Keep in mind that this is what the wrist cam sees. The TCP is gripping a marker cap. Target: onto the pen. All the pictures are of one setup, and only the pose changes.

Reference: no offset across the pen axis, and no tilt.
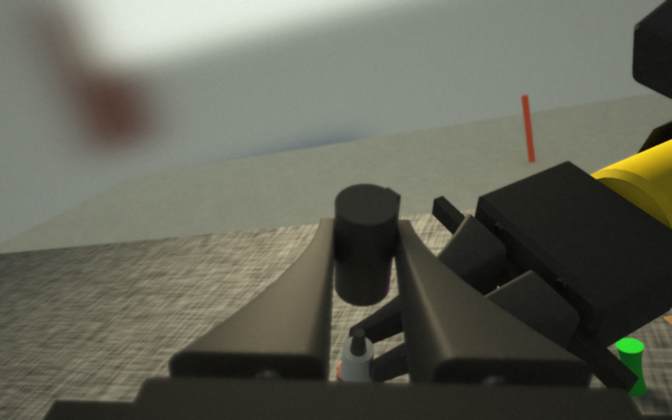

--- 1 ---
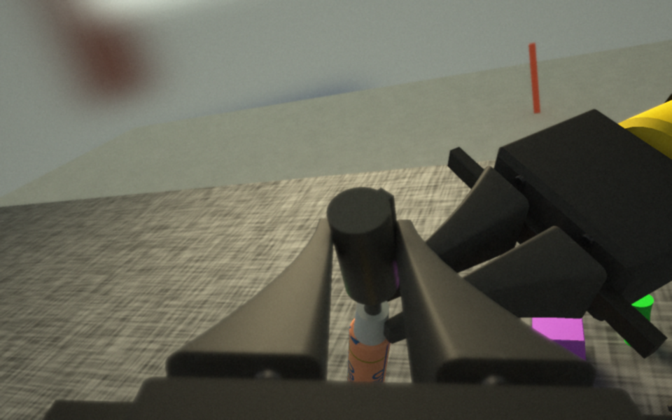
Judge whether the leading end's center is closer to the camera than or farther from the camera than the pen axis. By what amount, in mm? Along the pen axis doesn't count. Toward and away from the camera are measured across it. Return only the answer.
Closer, 1 mm
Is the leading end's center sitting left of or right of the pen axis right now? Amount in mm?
Left, 1 mm
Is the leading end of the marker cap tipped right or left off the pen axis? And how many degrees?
Right, 9 degrees
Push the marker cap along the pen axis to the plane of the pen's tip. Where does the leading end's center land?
(370, 294)

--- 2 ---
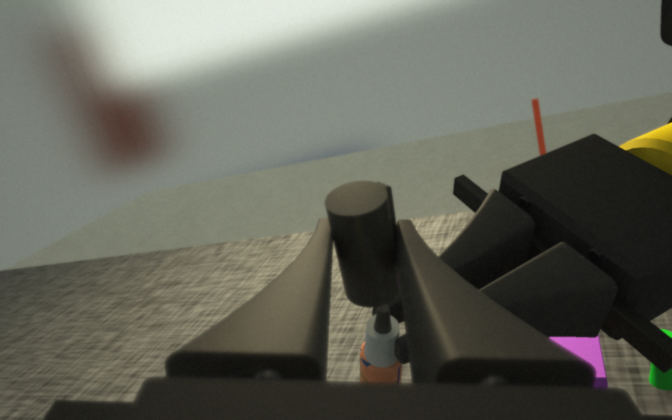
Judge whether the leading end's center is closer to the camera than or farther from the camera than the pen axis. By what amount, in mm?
Closer, 2 mm
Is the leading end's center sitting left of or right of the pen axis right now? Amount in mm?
Left, 4 mm
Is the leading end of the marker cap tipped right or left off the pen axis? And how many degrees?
Right, 9 degrees
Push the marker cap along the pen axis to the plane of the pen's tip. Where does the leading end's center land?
(372, 313)

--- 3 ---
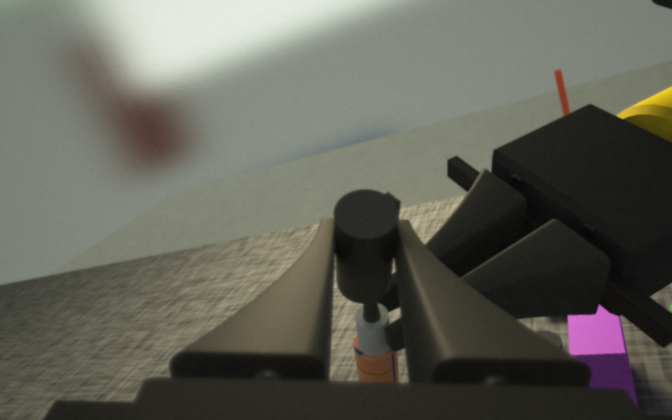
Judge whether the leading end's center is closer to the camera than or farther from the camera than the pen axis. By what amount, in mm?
Farther, 1 mm
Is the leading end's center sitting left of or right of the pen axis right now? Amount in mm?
Left, 1 mm
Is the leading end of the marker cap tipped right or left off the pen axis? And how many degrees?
Left, 5 degrees
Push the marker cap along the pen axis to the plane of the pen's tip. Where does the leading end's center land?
(365, 294)

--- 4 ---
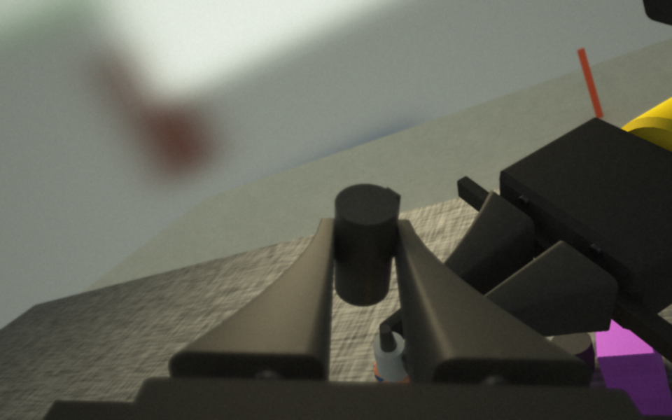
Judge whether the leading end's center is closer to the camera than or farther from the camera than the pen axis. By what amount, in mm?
Farther, 1 mm
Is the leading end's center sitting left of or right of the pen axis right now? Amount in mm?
Left, 4 mm
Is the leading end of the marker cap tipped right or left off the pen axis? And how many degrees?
Left, 12 degrees
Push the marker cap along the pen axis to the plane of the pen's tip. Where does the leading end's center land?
(373, 329)

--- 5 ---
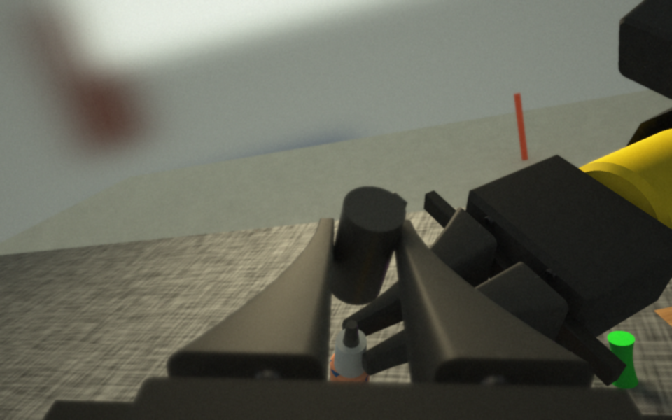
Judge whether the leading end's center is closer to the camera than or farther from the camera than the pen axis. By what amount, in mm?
Closer, 2 mm
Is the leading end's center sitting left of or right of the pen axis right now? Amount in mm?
0 mm
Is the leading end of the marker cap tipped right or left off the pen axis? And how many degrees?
Left, 8 degrees
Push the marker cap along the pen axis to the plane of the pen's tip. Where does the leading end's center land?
(352, 329)
